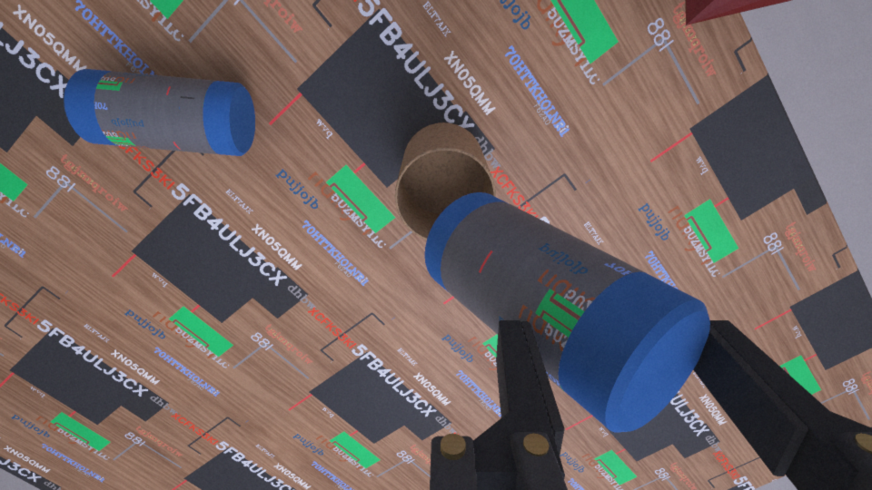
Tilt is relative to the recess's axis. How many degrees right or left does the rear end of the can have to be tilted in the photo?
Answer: 33° left.
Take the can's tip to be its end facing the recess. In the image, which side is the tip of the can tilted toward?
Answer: Left
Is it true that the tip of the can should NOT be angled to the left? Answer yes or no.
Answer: yes
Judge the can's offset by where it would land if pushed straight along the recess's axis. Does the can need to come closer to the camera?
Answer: No.
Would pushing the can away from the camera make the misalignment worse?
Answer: No
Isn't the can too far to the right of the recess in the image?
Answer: Yes
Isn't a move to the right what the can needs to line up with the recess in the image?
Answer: No
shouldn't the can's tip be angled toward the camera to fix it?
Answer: no
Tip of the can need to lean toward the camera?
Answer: No
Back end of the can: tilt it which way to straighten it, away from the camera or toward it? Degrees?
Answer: Toward the camera, 7°
